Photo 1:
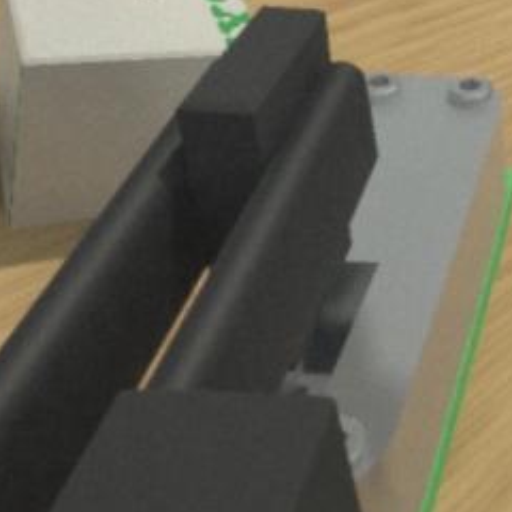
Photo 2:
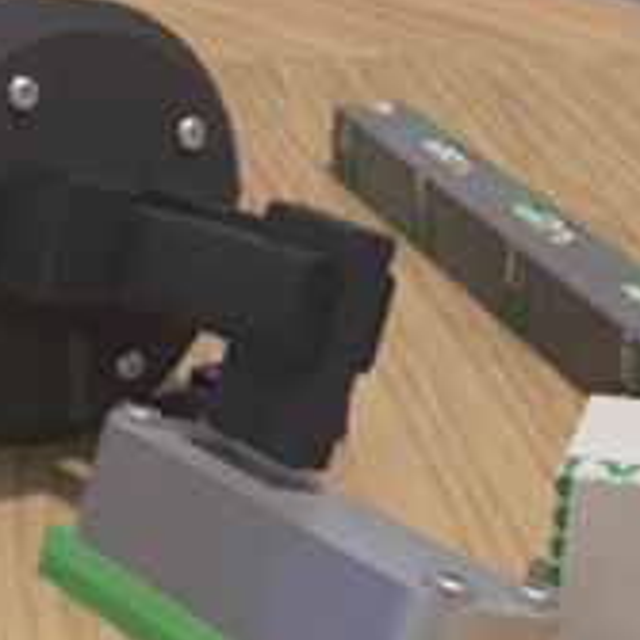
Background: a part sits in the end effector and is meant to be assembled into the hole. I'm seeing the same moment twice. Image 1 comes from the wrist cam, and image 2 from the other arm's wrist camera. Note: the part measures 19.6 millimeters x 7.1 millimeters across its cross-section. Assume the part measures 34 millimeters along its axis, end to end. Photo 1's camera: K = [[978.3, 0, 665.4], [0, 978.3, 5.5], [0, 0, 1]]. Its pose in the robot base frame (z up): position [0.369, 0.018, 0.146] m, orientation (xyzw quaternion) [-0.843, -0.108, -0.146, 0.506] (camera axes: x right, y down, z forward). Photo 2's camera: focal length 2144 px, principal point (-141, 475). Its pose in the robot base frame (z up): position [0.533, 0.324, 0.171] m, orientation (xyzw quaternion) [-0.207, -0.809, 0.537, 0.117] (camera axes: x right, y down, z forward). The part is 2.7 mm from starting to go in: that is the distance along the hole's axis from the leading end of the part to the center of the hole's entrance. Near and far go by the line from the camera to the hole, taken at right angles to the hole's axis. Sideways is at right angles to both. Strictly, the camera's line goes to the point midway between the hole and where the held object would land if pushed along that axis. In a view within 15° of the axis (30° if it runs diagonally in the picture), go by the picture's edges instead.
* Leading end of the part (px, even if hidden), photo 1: (295, 305)
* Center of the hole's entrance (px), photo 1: (307, 328)
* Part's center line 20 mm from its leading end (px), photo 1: (274, 165)
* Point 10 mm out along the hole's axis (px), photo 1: (294, 262)
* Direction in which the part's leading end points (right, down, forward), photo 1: [-0.06, 0.88, 0.47]
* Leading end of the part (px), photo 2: (263, 449)
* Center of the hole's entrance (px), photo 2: (248, 464)
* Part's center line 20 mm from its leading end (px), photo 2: (303, 314)
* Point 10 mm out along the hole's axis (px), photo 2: (269, 398)
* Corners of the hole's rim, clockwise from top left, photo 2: (174, 434), (227, 442), (325, 495), (270, 487)
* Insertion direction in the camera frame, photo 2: [-0.26, 0.94, 0.24]
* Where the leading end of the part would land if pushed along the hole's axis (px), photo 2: (258, 467)
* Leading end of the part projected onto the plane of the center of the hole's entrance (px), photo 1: (299, 322)
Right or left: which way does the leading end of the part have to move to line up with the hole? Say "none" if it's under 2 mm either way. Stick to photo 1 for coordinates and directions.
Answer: none
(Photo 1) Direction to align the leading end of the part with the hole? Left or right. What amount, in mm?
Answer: 0.7 mm right
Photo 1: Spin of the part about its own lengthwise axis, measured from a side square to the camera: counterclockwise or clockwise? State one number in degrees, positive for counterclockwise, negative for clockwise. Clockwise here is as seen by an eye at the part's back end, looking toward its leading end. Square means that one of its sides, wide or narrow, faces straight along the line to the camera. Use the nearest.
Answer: -26
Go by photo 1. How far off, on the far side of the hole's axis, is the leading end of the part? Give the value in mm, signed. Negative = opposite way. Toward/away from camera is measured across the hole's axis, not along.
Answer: 1.3
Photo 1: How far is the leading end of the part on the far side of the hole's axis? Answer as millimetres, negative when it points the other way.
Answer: 1.3
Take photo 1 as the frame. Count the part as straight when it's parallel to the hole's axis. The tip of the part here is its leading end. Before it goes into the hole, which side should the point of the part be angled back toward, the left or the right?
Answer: It should be angled back toward the right.
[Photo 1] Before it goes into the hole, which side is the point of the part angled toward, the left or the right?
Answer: It's angled toward the left.
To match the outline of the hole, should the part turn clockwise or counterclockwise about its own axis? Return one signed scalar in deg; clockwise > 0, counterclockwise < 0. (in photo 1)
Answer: 0
